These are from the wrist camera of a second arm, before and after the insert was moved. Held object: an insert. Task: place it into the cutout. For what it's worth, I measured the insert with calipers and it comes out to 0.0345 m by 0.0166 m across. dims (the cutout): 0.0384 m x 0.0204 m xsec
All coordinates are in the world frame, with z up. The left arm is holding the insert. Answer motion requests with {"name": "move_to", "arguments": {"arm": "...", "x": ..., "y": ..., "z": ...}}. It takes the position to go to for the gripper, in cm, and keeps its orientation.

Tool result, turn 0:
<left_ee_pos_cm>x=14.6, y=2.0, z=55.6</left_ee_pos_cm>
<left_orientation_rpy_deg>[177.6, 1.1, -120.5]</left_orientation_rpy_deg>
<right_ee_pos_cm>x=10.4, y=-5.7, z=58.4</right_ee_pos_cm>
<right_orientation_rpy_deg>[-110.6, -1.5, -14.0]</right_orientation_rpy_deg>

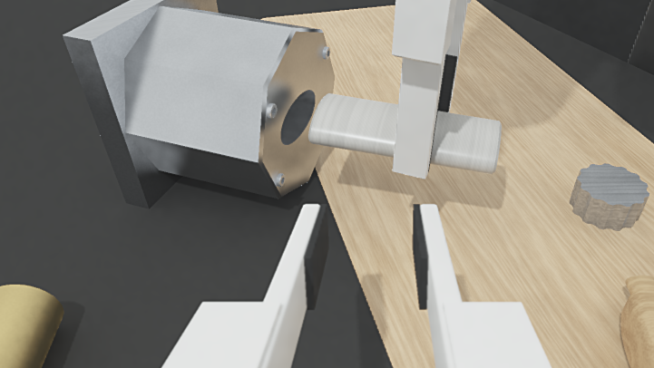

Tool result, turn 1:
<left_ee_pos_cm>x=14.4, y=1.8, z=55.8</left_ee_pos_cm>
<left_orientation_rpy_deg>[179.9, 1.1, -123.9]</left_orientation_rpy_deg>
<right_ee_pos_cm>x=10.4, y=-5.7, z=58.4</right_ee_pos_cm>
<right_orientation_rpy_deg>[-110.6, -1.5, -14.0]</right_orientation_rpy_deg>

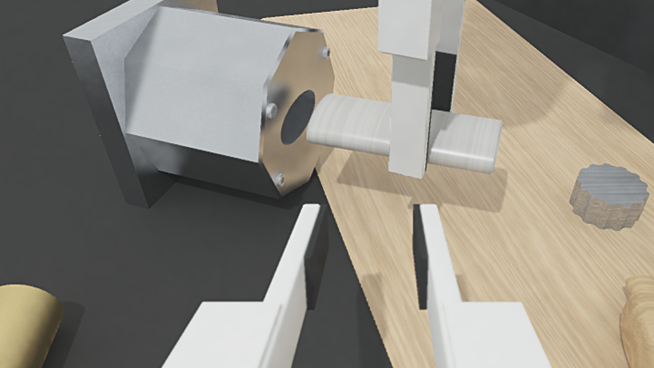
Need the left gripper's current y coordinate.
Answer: 1.8

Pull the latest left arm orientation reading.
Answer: [179.9, 1.1, -123.9]

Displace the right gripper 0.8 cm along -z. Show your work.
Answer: Now at x=10.4, y=-5.7, z=58.4
Move by x=0.0, y=0.0, z=-0.8
x: 10.4 + 0.0 = 10.4
y: -5.7 + 0.0 = -5.7
z: 58.4 - 0.8 = 57.6
Final answer: {"name": "move_to", "arguments": {"arm": "right", "x": 10.4, "y": -5.7, "z": 57.6}}
